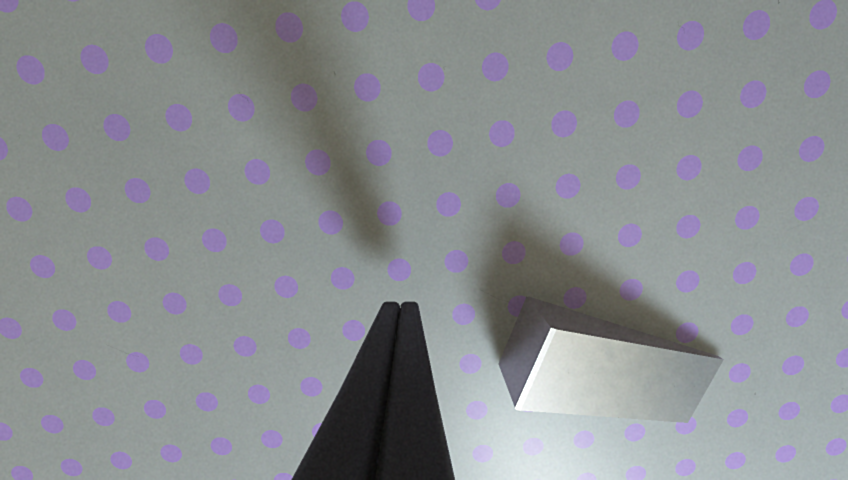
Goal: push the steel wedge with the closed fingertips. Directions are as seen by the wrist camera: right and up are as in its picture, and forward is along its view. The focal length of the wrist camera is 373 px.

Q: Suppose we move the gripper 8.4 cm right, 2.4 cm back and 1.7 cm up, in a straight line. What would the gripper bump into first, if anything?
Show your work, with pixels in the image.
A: Path of the gripper's tip: [400, 314] to [657, 277]
Height above the table: 1.7 cm to 3.8 cm
Nothing is in the way.
Answer: Nothing
